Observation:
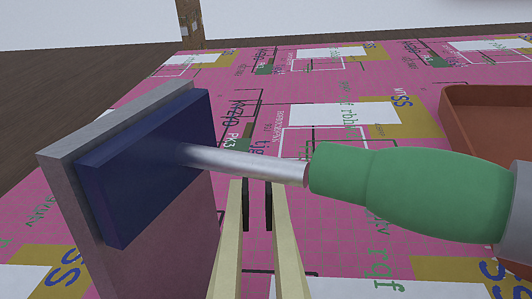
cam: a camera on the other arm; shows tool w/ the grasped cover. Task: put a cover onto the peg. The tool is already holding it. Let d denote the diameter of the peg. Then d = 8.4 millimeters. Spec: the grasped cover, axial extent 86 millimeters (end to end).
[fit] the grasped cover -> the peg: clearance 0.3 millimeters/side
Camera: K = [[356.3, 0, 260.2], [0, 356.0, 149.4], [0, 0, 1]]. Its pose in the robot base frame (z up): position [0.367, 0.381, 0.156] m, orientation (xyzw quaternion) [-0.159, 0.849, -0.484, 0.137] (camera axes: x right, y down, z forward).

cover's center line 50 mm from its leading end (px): [516, 210]
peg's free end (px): [306, 175]
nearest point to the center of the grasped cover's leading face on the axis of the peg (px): [318, 177]
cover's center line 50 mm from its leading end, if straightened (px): [513, 198]
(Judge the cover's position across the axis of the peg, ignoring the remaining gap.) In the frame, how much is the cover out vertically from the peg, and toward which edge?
3.0 mm, toward the top edge
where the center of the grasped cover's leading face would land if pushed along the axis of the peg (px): [306, 165]
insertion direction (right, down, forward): [-0.91, -0.14, 0.39]
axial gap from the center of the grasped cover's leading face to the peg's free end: 3.7 mm
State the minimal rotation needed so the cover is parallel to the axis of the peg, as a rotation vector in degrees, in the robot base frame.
[0, -1, 6]
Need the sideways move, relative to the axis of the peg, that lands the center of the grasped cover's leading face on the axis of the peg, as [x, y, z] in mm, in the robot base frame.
[0.0, -0.2, -3.8]
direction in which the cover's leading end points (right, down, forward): [-0.86, -0.18, 0.48]
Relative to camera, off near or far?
Near
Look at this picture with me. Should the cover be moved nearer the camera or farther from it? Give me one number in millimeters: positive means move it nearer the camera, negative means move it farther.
-2.3 mm
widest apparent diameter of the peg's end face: 27 px
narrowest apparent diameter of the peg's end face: 7 px
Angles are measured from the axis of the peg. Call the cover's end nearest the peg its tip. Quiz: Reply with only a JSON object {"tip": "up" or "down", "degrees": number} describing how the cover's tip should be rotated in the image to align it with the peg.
{"tip": "down", "degrees": 3}
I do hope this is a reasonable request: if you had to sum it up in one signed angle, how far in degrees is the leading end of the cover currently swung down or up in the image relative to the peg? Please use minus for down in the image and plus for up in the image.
+3°
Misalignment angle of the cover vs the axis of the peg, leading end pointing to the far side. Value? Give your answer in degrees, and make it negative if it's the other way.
+6
